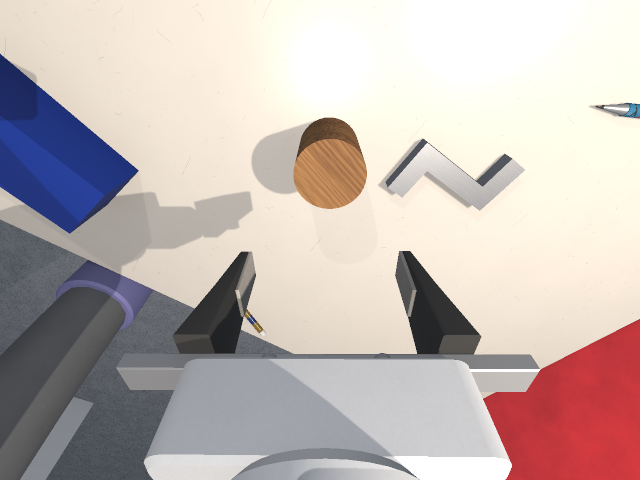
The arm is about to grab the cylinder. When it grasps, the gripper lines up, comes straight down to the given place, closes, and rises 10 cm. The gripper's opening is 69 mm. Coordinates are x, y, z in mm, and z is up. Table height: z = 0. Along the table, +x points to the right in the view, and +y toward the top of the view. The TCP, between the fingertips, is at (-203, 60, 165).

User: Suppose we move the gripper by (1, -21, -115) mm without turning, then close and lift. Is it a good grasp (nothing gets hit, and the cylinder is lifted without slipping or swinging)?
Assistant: No

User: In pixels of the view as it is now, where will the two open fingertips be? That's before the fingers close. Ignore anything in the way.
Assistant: (285, 198) and (367, 197)

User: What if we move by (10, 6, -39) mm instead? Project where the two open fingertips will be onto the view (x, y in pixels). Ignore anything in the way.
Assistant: (283, 214) and (402, 213)

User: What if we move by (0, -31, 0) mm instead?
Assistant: (261, 308) and (388, 308)
